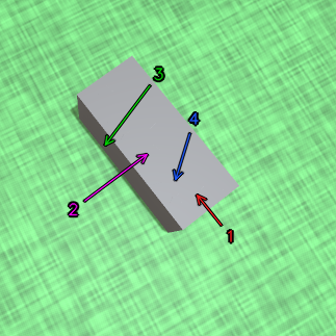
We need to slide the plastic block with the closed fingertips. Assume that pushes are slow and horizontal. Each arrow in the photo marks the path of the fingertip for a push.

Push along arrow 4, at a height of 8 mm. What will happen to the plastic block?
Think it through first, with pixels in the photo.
The push goes from [189, 133] to [175, 179].
In the photo, it goes mostly down.
The center of mass is at [150, 148]. Projected to the push's height, it's at [147, 154].
The push's line passes right of the center of mass.
Pushing down, right of the center of mass, turns it clockwise.
Answer: It slides, and turns clockwise by about 30° (seen from above).
